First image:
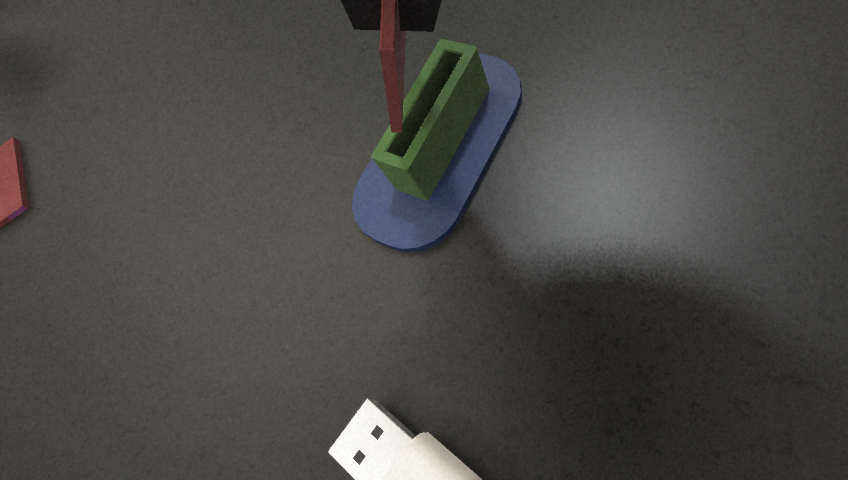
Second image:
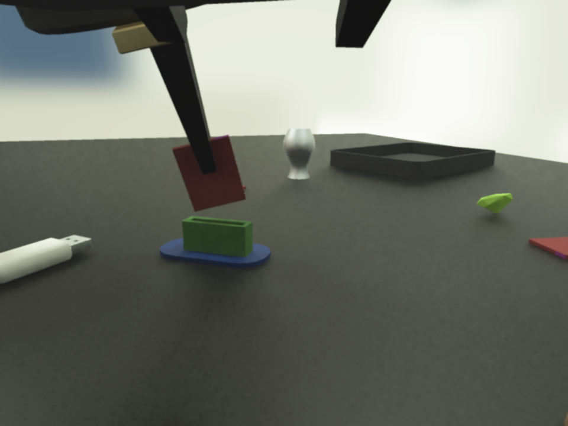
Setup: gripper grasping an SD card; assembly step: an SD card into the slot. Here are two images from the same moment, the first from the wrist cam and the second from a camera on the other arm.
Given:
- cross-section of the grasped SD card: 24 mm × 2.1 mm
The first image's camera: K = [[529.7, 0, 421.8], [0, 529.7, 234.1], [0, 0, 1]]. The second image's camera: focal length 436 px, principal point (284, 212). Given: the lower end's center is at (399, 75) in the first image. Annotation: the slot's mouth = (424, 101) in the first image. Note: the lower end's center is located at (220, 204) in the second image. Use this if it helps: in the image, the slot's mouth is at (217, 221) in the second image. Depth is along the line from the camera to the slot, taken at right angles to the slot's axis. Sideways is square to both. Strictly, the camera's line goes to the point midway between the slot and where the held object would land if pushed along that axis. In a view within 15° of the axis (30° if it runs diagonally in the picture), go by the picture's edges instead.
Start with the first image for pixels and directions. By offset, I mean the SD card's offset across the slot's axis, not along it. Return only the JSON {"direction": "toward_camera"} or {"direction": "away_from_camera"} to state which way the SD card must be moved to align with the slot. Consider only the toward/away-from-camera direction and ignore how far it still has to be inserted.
{"direction": "toward_camera"}
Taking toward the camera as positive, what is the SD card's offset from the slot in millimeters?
-3 mm
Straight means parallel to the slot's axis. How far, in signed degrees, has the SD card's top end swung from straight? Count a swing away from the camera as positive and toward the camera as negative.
-20°
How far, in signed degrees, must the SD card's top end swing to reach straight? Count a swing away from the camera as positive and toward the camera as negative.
+20°
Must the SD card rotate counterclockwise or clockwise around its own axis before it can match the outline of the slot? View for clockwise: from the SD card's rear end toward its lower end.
clockwise
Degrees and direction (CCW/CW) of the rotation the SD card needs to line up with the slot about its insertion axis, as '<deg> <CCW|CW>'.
26 CW
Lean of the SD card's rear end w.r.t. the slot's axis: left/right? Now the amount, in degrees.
11° right
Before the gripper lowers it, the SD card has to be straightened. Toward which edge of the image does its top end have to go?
Left
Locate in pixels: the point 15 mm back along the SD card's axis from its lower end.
(395, 34)
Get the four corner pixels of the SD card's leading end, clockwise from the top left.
(395, 19), (406, 19), (402, 133), (391, 132)
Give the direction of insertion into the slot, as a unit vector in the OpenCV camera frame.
[0.31, 0.38, 0.87]
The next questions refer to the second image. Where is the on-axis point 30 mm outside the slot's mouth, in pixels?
(214, 155)
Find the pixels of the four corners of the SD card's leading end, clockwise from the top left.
(194, 209), (245, 197), (246, 199), (194, 212)
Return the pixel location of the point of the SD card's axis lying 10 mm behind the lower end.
(214, 186)
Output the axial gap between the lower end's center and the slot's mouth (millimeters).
7
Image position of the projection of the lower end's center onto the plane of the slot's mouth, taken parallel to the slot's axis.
(221, 219)
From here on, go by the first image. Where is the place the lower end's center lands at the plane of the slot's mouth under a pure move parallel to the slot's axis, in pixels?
(410, 96)
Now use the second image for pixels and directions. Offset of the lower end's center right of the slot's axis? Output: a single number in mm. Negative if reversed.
+2
